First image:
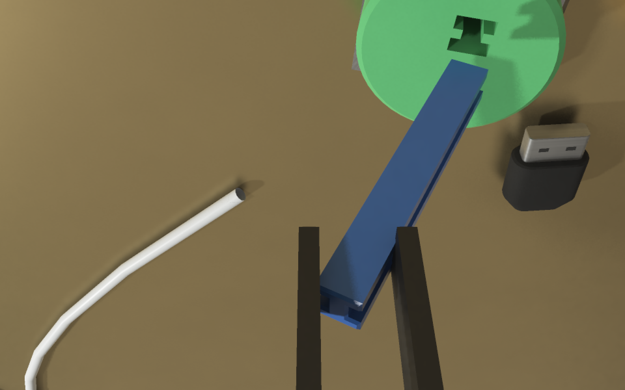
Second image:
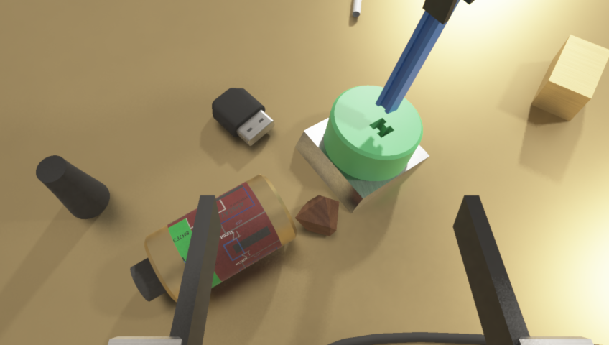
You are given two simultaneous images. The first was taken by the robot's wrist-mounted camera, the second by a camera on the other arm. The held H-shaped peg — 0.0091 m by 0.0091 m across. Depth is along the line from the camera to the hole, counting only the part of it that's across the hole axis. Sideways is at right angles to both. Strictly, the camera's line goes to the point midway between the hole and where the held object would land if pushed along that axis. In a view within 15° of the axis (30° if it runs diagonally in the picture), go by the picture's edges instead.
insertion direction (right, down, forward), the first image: [0.18, -0.72, 0.67]

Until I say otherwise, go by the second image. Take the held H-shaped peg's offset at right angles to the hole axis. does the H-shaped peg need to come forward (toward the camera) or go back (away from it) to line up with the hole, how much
forward, 1.7 mm
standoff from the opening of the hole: 13.7 mm
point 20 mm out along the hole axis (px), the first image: (471, 83)

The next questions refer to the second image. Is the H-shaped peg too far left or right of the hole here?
left

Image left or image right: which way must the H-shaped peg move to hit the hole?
Image right
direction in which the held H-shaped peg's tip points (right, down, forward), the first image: [0.46, -0.68, 0.57]
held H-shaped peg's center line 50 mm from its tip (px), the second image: (432, 22)
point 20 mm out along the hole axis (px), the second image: (392, 103)
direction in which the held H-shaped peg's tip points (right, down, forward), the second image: [-0.32, 0.69, 0.65]

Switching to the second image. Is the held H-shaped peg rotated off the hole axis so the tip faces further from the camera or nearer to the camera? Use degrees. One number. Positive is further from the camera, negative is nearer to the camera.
-17
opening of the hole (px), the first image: (471, 36)
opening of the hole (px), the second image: (381, 127)
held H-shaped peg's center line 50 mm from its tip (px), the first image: (386, 222)

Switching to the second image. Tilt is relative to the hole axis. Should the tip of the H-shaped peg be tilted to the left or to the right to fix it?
The tip should be tilted to the right.

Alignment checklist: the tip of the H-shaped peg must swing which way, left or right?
right
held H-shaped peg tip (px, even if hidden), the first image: (467, 77)
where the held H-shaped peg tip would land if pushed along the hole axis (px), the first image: (468, 46)
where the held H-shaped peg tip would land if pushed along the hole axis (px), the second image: (378, 123)

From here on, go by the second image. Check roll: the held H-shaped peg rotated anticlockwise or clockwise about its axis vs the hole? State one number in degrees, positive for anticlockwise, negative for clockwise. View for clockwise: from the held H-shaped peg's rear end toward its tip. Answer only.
5
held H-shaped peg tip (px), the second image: (385, 107)

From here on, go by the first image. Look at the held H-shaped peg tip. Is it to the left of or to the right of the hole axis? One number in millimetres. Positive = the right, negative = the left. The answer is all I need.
-0.9

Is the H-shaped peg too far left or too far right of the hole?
left
